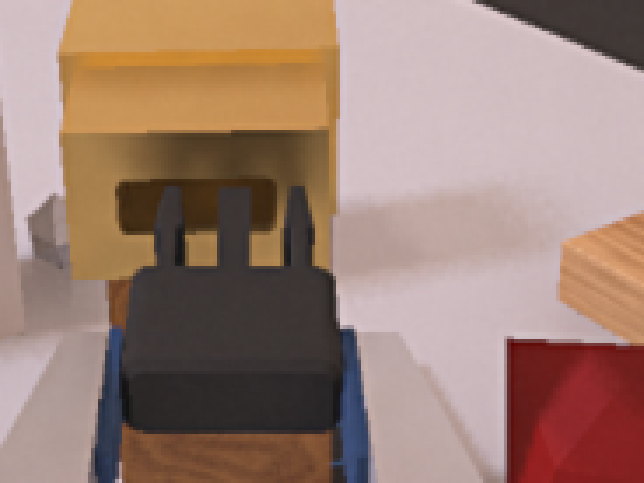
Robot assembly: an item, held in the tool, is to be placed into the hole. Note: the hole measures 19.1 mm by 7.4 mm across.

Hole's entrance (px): (196, 206)
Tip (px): (234, 209)
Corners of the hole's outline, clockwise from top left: (115, 180), (276, 176), (277, 232), (119, 235)
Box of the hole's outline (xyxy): [115, 176, 277, 235]
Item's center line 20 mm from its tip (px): (233, 305)
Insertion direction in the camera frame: [0.01, -0.52, 0.85]
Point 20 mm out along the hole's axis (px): (190, 291)
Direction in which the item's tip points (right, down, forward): [0.01, -0.58, 0.82]
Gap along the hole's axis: 0.5 mm
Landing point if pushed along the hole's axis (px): (235, 207)

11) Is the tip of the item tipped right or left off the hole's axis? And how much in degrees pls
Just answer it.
0°

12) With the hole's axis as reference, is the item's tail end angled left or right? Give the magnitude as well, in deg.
0°

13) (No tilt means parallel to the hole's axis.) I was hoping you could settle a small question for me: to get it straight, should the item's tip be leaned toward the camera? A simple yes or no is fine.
No

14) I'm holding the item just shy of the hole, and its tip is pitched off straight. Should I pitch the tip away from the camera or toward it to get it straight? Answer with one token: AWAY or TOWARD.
AWAY
